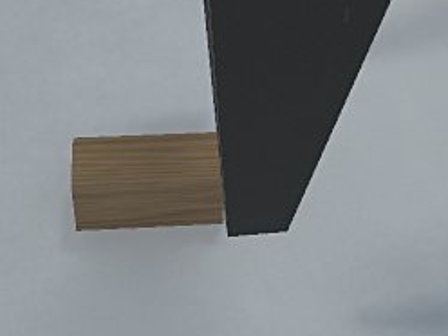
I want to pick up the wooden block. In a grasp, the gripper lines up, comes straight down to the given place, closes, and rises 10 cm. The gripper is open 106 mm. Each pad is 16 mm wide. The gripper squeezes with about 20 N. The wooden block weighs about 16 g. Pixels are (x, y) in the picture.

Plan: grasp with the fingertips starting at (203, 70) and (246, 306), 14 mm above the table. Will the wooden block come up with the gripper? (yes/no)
yes
